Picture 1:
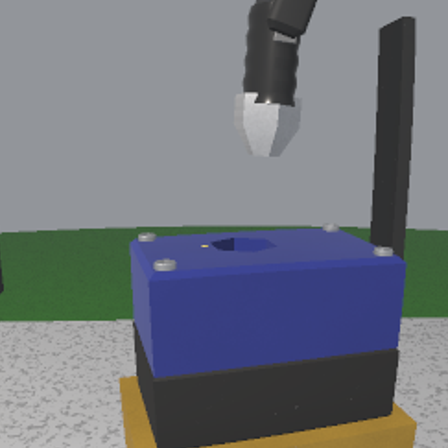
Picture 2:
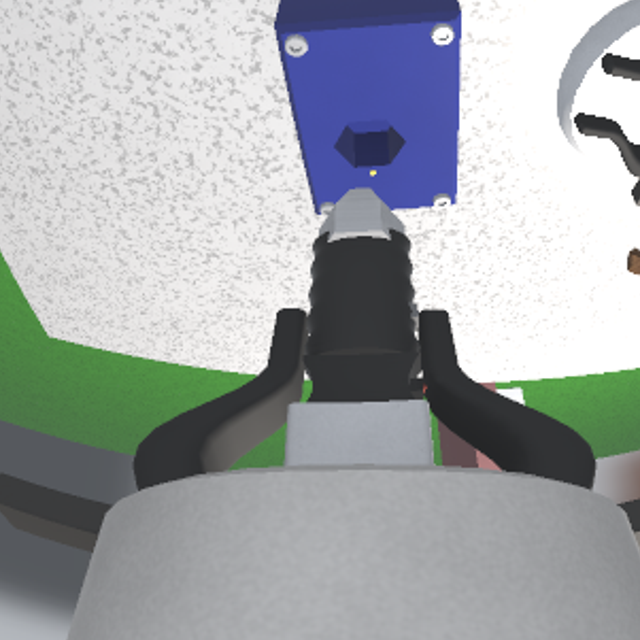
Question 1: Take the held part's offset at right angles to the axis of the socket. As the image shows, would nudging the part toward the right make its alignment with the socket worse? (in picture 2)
No
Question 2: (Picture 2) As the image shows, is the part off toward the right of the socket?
No
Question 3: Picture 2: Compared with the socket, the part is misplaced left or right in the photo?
Left
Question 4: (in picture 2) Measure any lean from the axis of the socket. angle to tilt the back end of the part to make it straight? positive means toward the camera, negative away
-4°
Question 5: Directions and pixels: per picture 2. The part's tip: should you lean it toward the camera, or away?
toward
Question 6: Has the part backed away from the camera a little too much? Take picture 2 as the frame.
No
